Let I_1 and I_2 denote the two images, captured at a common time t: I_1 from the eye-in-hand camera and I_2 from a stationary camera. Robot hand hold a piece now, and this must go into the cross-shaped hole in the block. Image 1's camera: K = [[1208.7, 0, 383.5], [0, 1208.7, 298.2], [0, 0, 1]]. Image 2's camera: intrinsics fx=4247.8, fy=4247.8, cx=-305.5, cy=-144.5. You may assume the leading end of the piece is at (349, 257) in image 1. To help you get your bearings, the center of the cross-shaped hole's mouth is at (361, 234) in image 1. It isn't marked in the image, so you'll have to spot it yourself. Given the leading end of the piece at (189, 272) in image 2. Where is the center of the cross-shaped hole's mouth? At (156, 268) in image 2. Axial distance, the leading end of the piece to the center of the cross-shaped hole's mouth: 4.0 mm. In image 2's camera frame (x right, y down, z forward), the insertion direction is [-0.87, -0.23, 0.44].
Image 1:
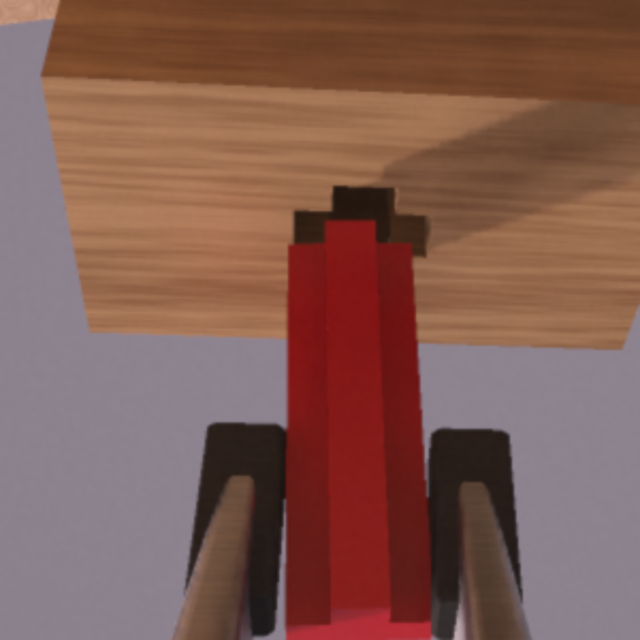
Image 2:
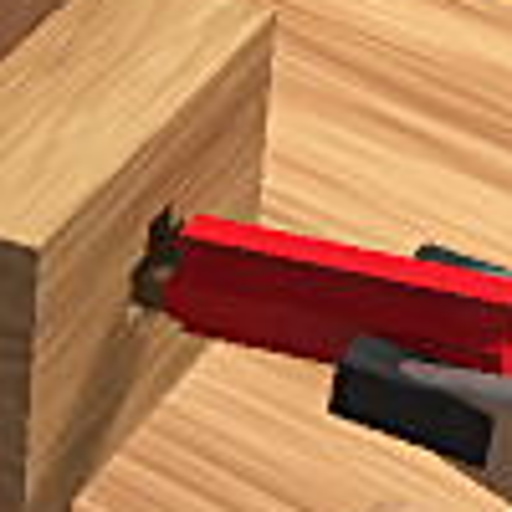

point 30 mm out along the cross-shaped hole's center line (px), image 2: (372, 331)
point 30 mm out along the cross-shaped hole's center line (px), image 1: (362, 441)
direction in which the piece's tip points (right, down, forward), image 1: [-0.04, -0.84, 0.55]
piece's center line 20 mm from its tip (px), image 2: (331, 303)
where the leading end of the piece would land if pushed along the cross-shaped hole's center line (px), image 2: (161, 264)
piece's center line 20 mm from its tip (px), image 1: (353, 402)
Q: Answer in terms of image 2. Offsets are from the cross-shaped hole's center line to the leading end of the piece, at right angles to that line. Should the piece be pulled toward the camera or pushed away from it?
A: pulled
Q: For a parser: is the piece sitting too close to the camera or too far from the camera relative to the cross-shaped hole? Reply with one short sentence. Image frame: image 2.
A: It is too far from the camera.
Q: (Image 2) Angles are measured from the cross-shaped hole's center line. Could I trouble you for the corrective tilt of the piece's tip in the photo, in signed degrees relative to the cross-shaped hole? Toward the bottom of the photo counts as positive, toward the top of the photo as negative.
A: -4°
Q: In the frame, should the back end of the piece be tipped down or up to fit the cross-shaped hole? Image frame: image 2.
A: down
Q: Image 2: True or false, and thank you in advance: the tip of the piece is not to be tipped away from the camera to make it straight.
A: True
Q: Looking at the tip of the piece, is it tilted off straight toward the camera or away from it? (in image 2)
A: Away
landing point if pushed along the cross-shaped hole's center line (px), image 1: (349, 232)
